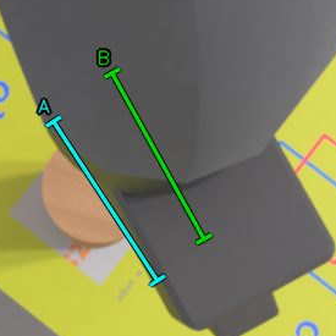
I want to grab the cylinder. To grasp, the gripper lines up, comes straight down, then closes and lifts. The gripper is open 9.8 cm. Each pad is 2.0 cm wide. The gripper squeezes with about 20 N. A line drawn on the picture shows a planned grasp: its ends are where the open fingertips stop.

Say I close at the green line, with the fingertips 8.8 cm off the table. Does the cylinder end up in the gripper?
No.
